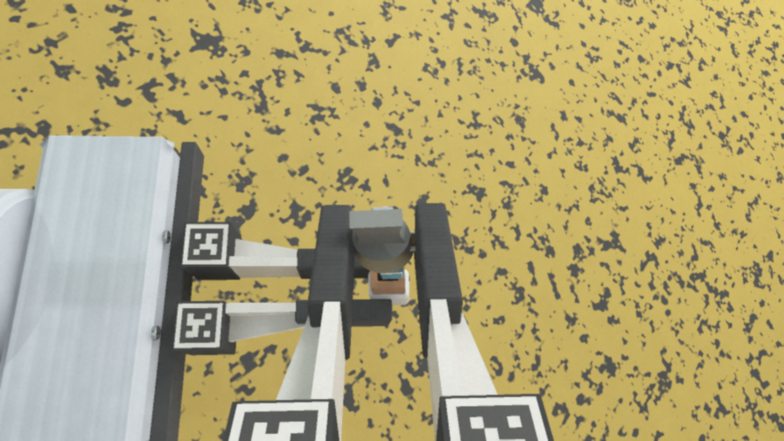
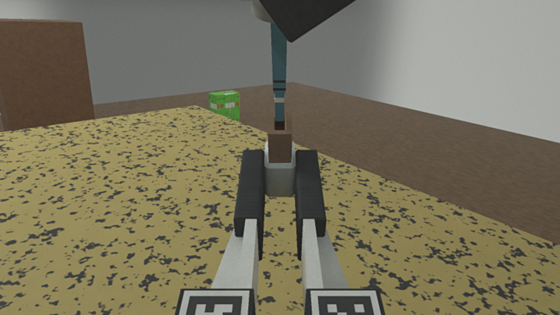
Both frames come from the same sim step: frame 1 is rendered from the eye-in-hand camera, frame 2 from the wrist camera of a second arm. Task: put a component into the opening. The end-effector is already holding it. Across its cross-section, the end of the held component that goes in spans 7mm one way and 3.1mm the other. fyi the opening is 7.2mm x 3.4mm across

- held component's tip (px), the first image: (392, 274)
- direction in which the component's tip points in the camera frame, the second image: [0.00, 0.71, 0.70]
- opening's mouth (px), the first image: (387, 276)
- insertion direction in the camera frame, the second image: [0.00, 0.74, 0.68]
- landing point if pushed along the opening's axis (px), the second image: (279, 119)
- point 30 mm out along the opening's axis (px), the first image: (384, 255)
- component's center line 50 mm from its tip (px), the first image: (380, 232)
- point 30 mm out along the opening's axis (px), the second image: (280, 38)
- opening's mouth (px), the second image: (280, 122)
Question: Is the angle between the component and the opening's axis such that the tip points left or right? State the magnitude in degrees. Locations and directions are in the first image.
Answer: right, 2°
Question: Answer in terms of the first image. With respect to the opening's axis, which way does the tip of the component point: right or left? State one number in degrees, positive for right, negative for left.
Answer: 2
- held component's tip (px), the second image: (279, 115)
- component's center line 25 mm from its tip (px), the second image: (279, 47)
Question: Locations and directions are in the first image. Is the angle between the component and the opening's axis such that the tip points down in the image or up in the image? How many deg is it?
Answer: 0°
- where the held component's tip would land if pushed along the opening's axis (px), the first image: (392, 275)
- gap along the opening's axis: 2.0 mm
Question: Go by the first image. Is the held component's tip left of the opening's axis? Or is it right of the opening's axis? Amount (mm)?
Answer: right, 1.7 mm
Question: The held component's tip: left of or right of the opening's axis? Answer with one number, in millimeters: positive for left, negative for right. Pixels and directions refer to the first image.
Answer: -1.7
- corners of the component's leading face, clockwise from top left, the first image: (382, 270), (402, 269), (402, 278), (382, 279)
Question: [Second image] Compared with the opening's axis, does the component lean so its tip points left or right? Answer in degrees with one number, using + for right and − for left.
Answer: 0
